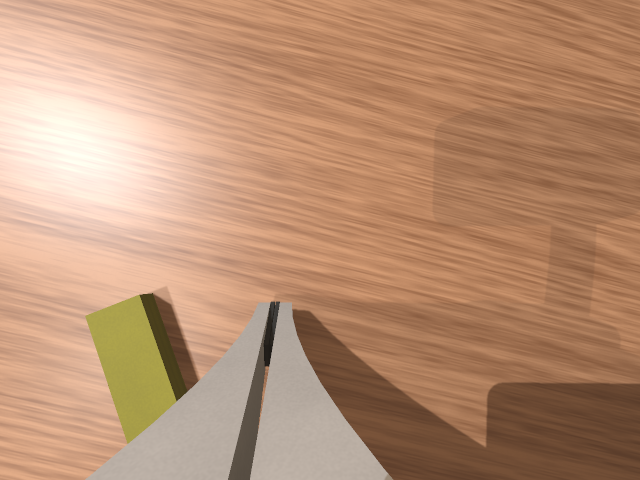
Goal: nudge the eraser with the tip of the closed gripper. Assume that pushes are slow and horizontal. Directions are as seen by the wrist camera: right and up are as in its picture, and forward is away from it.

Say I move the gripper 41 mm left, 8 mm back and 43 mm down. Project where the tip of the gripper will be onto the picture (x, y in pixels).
[167, 427]

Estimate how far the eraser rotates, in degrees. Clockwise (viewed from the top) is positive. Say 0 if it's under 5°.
26

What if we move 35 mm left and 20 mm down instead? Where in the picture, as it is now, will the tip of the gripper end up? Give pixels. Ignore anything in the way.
[191, 360]
